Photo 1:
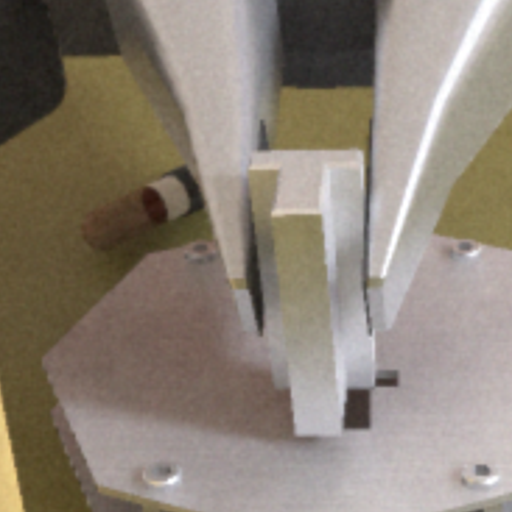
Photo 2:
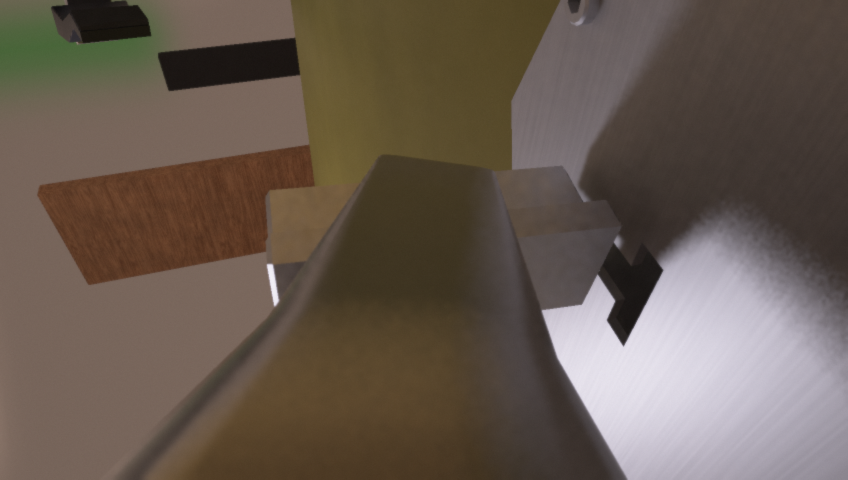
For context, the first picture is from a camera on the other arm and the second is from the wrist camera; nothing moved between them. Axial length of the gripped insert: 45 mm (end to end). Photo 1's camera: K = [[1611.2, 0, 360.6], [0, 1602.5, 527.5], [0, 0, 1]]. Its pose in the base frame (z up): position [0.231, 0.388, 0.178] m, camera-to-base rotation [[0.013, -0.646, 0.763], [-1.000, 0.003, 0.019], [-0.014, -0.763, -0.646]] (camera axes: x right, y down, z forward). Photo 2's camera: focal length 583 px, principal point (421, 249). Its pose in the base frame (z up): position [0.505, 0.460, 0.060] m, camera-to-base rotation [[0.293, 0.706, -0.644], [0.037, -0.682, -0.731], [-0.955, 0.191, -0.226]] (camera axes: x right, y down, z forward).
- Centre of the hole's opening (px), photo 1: (348, 399)
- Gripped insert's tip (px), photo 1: (322, 404)
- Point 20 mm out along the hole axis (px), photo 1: (345, 301)
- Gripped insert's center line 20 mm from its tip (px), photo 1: (313, 310)
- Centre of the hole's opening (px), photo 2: (610, 265)
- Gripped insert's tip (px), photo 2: (580, 223)
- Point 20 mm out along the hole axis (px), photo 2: (484, 293)
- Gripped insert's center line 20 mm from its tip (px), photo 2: (450, 237)
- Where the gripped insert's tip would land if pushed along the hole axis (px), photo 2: (598, 219)
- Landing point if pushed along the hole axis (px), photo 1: (323, 419)
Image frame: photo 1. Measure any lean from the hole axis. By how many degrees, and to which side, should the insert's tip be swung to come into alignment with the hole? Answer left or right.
3 degrees, left
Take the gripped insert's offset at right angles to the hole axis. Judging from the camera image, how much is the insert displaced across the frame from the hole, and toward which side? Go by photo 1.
4.4 mm toward the left
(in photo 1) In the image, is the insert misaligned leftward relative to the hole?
Yes
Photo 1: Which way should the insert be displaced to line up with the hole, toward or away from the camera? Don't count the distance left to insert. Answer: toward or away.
away
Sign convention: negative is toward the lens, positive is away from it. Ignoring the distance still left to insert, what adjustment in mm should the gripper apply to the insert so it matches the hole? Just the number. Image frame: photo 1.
5.6
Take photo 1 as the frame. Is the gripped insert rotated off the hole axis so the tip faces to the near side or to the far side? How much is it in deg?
4 degrees to the far side
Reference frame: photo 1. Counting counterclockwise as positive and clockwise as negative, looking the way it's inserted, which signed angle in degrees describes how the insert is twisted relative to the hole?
-3°
